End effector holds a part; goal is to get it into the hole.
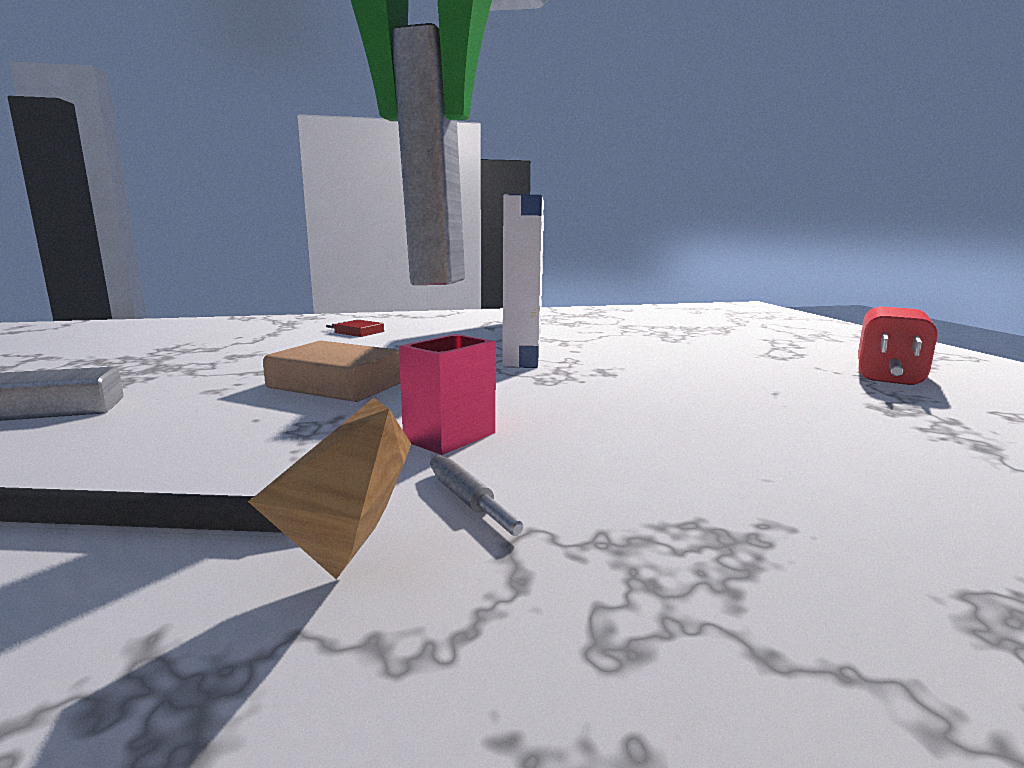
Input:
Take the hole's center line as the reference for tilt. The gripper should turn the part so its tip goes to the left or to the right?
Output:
So the tip goes to the left.
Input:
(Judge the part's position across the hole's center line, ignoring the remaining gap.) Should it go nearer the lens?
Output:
Yes
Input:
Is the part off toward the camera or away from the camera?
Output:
away from the camera
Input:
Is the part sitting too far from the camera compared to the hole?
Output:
Yes
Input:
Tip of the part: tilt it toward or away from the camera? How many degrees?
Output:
Away, 2°
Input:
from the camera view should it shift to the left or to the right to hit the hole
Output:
to the right
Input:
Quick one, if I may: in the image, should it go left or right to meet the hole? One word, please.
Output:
right
